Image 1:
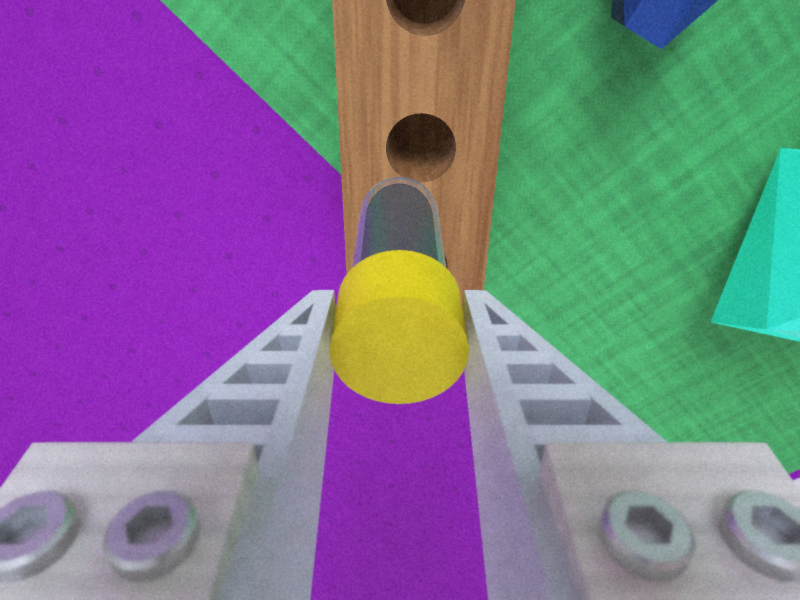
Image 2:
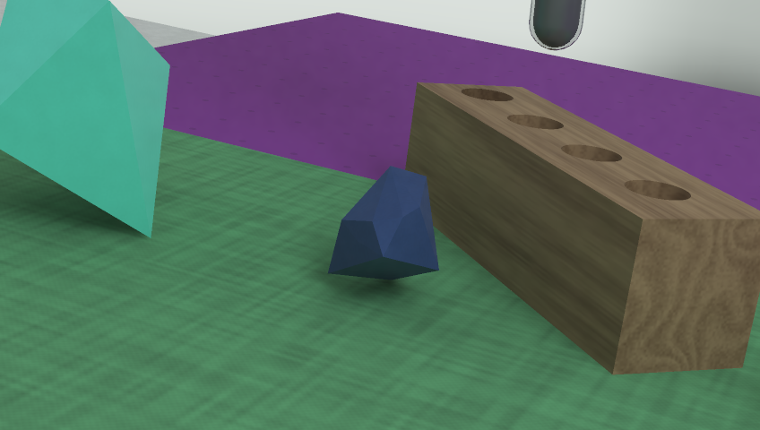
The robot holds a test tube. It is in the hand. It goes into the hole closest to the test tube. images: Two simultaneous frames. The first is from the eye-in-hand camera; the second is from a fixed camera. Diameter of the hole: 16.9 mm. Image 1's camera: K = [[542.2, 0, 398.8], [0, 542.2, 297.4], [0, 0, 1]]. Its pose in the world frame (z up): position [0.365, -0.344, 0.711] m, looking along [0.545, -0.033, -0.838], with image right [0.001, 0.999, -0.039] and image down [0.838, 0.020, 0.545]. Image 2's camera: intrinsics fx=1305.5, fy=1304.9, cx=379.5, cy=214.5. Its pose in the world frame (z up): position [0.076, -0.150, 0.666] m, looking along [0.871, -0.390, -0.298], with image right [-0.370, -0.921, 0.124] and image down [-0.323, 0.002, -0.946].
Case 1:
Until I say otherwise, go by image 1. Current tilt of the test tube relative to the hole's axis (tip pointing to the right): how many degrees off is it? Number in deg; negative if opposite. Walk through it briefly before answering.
Tip at (399, 200)
50 mm back along its center line: (399, 353)
If it were straight, that would be at (385, 345)
The difference has a component of 14.6 px to the right
At about 7.33 px/mm, that's 14.6 / 7.33 = 2.0 mm
Its back end leans asin(2.0 / 50) = 2° that way, so its tip points to the left
Final answer: -2
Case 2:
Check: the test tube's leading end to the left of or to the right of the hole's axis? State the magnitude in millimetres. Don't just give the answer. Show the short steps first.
Tip at (399, 200), hole at (420, 149)
Gap along the axis ≈ 21.1 mm
Pushed straight in, it lands at (402, 166)
Its miss has a component of 17.2 px to the left
Scale that way ≈ 4.11 px/mm
Offset = 17.2 / 4.11 = 4.2 mm
Final answer: left, 4.2 mm
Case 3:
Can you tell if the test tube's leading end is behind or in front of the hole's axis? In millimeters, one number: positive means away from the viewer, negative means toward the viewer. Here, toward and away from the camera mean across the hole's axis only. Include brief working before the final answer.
Image 1: tip at (399, 200), hole at (420, 149)
Image 2: tip at (552, 49), hole at (535, 121)
Let g be the gap along the axis, d the offset away from image 1's camera, and s the offset to the right in image 1
s ≈ -4.2 mm
In image 1 it looks 10.6 mm out along the axis: 0.3 g + 0.95 d + 0.05 s = 10.6
In image 2 it looks 21.9 mm out along the axis: 0.98 g + 0.19 d - 0.1 s = 21.9
Solving: g = 21.0 mm, d = 4.7 mm
Final answer: 4.7
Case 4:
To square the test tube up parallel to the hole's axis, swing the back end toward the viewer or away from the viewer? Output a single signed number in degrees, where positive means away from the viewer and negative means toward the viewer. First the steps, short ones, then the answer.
Tip at (399, 200)
50 mm back along its center line: (399, 353)
If it were straight, that would be at (385, 345)
The difference has a component of 6.9 px away from the viewer
At about 5.75 px/mm, that's 6.9 / 5.75 = 1.2 mm
Its back end leans asin(1.2 / 50) = 1° that way, so its tip points toward the viewer
Final answer: -1
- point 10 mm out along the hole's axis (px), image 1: (420, 163)
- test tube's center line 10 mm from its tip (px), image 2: (556, 15)
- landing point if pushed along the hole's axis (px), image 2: (541, 118)
